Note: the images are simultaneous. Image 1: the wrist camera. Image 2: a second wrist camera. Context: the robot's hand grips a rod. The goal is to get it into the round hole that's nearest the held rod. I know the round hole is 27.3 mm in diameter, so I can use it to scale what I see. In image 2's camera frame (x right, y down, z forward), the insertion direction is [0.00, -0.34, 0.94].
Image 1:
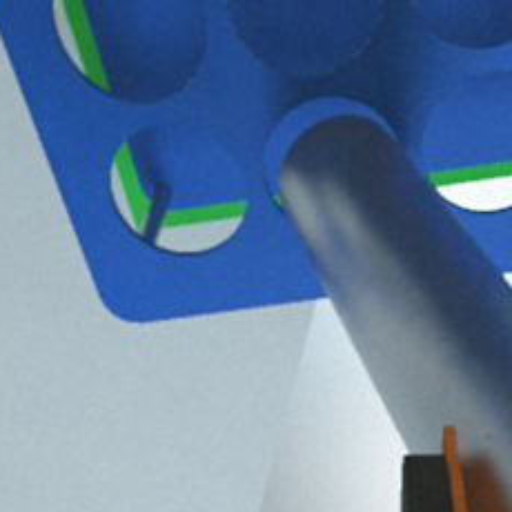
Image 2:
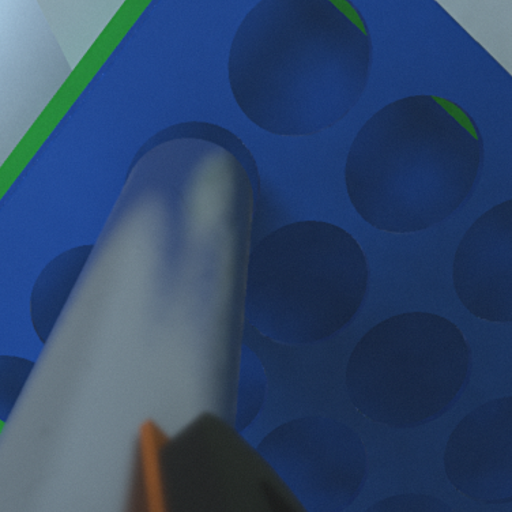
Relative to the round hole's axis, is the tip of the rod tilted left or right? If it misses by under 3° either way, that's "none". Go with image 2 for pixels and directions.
Right

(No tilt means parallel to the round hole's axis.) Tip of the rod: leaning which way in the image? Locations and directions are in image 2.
Right

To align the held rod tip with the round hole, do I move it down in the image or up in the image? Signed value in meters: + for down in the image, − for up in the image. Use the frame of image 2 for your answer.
-0.001

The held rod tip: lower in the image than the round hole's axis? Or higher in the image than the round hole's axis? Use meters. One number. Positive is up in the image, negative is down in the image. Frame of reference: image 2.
-0.001

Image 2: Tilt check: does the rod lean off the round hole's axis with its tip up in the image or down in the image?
Up

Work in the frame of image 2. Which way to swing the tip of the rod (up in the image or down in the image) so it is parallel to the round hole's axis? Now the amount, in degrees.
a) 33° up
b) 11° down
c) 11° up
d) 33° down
b

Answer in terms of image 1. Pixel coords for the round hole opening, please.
(332, 170)

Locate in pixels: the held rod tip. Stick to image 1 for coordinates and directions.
(338, 177)

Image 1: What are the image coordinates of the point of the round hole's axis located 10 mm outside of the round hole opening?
(332, 192)

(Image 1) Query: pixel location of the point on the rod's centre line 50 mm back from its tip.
(424, 309)

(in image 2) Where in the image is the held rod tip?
(188, 197)

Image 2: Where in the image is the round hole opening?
(192, 191)

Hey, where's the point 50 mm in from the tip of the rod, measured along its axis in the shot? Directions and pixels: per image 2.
(154, 319)

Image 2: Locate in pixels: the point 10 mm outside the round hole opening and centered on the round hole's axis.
(198, 200)

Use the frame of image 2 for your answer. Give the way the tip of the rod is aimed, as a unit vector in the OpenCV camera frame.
[0.20, -0.50, 0.84]

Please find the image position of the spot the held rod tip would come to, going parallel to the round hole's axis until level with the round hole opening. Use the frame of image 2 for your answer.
(187, 195)

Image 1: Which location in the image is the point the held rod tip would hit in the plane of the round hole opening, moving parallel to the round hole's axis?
(338, 170)
